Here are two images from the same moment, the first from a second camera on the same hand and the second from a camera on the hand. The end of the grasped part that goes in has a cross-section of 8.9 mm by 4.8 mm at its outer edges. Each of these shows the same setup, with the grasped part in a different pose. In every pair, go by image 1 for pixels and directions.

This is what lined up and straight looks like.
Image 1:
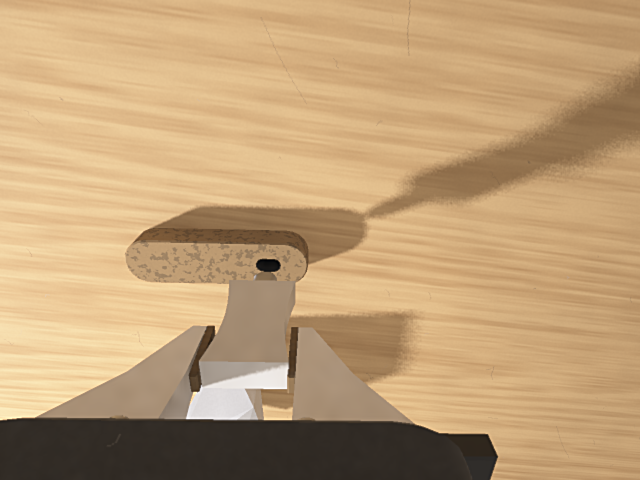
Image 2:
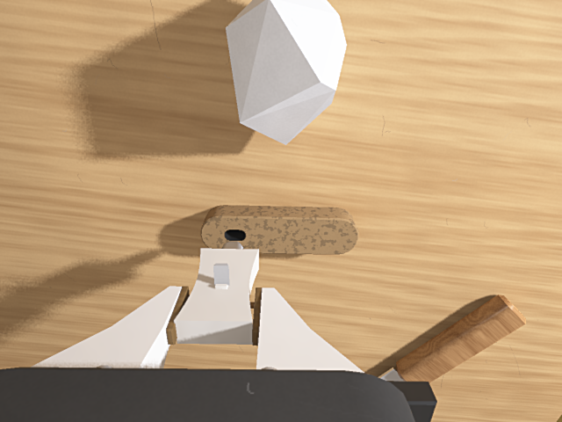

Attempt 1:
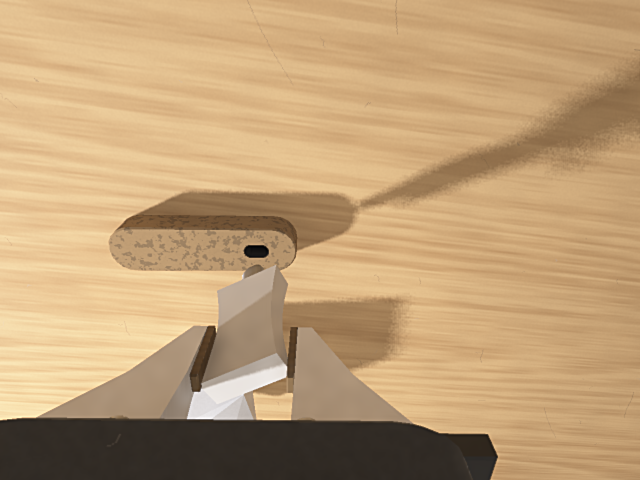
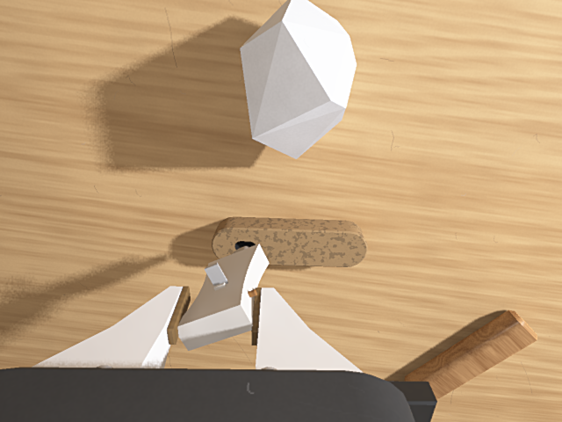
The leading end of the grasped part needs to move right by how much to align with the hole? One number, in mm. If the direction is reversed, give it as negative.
-0.6
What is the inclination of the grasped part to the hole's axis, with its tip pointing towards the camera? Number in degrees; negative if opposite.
3

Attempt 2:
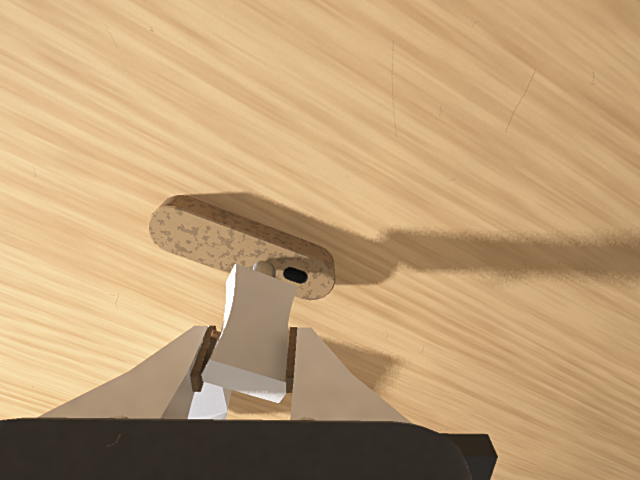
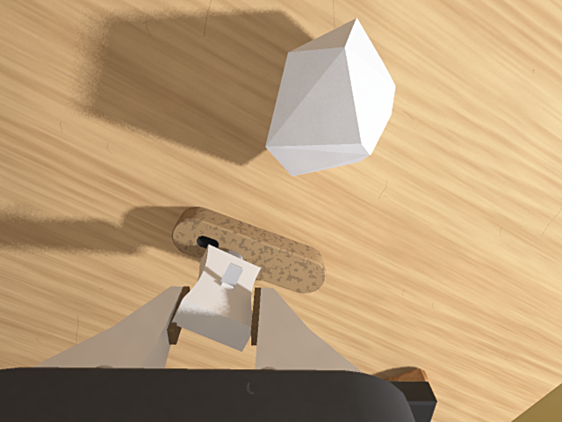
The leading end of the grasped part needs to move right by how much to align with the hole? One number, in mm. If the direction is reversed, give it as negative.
12.0
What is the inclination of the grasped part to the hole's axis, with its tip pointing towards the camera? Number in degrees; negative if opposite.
8
